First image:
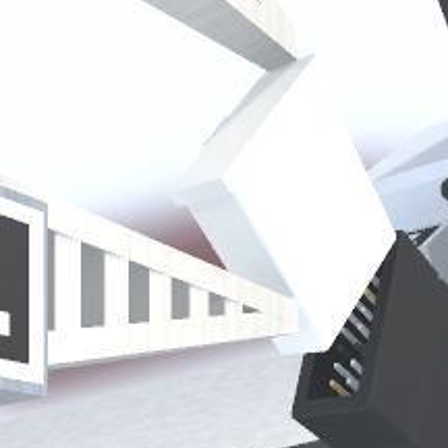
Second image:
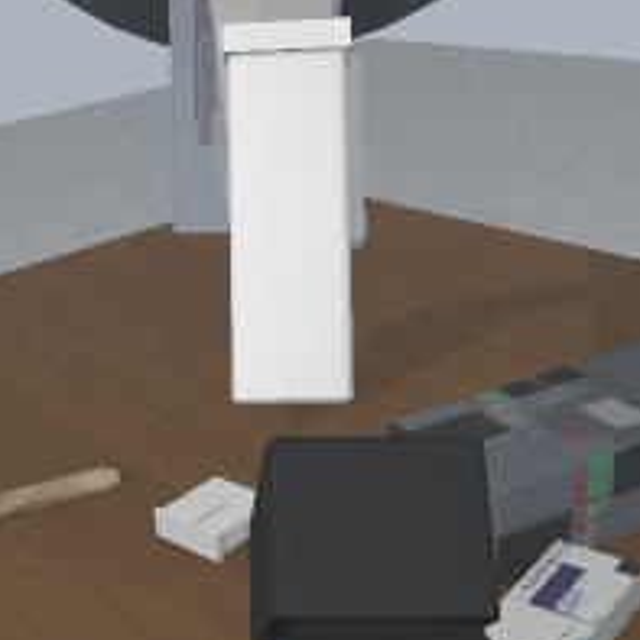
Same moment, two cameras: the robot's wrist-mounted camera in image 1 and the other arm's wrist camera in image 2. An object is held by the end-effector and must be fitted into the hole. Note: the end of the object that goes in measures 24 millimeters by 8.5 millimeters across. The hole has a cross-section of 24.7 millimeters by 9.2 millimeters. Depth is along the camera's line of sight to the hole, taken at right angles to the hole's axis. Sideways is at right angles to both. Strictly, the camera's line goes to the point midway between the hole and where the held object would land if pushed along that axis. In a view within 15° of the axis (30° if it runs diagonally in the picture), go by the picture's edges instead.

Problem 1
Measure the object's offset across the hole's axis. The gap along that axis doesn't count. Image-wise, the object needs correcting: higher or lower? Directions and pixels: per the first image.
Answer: Lower
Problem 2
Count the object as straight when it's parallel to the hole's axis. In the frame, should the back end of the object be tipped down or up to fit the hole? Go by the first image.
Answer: down
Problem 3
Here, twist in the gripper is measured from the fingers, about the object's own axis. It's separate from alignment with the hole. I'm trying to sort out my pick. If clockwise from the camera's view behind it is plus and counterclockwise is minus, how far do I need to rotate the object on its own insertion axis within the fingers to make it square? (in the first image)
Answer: -5.8°
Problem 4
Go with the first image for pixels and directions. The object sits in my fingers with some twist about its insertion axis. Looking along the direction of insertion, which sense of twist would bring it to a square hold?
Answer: Counterclockwise
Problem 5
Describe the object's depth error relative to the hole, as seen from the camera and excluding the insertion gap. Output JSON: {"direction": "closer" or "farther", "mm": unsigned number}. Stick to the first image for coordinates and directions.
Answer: {"direction": "closer", "mm": 3.3}
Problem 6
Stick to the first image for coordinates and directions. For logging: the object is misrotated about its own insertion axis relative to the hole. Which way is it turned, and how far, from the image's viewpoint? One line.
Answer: clockwise 5.3 degrees
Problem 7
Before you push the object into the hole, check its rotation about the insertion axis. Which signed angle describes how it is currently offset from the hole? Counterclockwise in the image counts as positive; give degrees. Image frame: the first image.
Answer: -5.3°
